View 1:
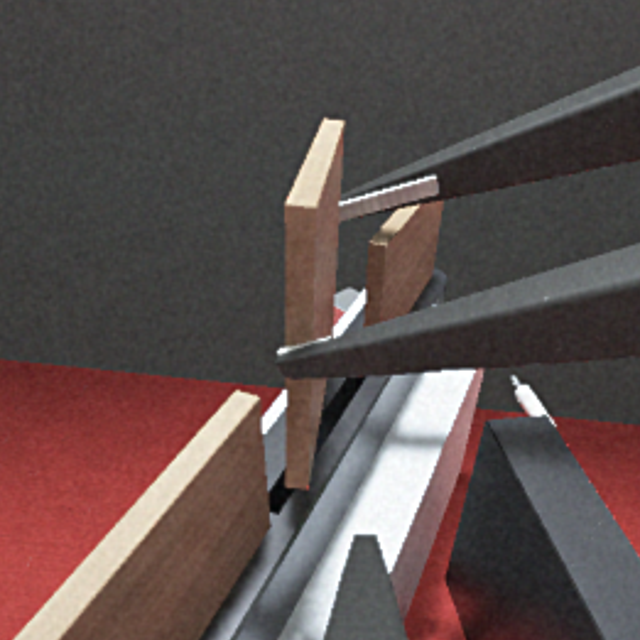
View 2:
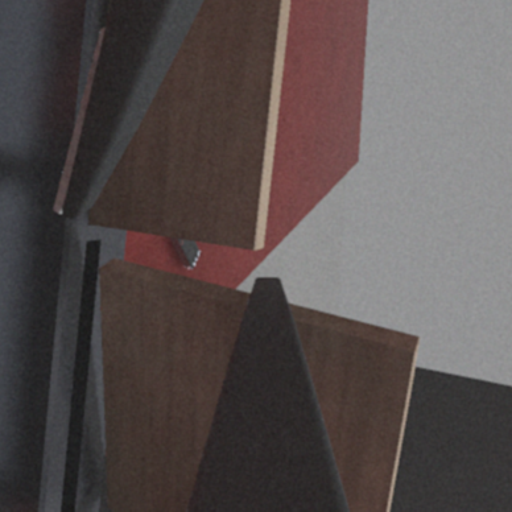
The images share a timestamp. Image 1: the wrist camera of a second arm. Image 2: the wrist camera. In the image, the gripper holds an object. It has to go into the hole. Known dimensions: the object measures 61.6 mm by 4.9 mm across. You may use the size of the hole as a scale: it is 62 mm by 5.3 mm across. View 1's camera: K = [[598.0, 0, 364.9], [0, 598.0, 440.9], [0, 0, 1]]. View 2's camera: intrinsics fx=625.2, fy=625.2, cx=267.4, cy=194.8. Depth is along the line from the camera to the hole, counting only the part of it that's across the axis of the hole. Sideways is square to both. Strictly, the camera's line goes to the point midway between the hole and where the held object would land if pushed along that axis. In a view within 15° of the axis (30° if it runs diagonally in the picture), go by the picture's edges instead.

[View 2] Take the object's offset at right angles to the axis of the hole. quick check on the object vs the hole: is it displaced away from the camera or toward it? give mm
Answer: away from the camera, 3.7 mm
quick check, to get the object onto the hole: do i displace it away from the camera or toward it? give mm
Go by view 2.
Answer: toward the camera, 3.7 mm
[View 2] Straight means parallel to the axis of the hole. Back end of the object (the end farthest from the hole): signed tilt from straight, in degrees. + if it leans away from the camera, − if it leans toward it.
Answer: 2°
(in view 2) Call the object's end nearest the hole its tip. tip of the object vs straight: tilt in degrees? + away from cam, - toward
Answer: -2°
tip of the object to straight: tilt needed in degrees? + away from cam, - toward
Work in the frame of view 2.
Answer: +2°
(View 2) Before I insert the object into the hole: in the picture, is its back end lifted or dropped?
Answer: Dropped
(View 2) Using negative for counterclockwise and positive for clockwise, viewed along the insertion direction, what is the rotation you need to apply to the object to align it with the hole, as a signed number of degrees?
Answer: +18°
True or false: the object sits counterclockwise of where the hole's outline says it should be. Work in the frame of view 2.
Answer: True.
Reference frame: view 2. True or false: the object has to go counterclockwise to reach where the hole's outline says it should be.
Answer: False.
